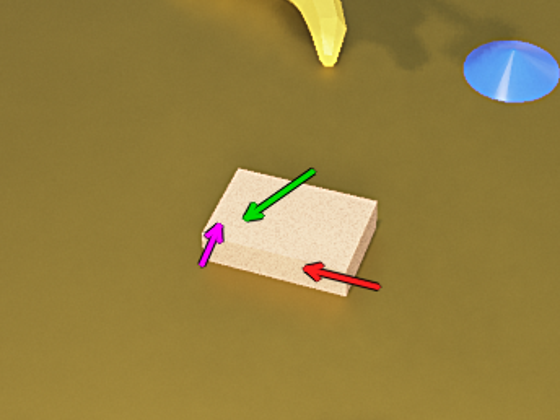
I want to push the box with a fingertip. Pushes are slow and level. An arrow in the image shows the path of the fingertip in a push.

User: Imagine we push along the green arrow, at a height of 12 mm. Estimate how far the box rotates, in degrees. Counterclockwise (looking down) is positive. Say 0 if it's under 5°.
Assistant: 35
